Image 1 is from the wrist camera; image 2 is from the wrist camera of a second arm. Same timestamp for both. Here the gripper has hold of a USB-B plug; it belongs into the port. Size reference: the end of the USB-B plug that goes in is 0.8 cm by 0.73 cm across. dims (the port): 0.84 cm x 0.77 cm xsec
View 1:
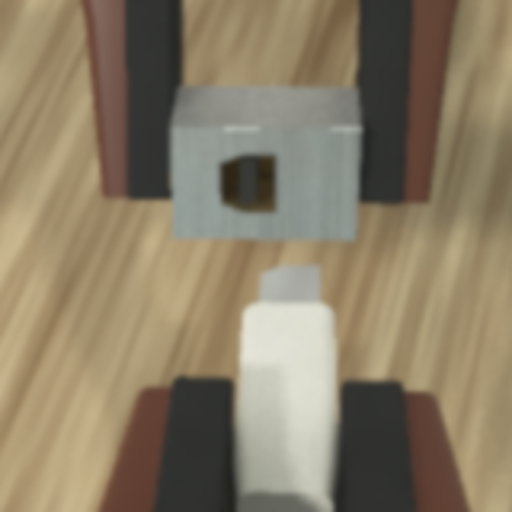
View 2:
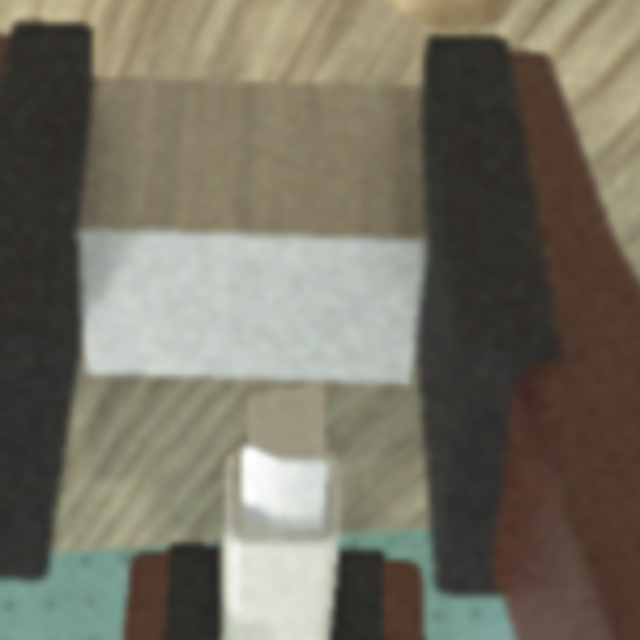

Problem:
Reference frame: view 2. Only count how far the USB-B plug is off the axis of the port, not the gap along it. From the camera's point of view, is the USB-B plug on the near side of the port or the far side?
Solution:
The far side.
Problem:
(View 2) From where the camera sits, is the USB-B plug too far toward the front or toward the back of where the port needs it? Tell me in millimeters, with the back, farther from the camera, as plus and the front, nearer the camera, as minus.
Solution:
+5.1 mm
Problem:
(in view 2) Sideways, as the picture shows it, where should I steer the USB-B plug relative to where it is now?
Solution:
Further left
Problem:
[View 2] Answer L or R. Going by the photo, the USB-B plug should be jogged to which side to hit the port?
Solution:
L
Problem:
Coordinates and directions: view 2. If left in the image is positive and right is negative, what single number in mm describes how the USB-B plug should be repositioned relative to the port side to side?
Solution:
+5.9 mm
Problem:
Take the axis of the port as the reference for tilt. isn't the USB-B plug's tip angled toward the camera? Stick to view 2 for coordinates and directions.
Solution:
yes
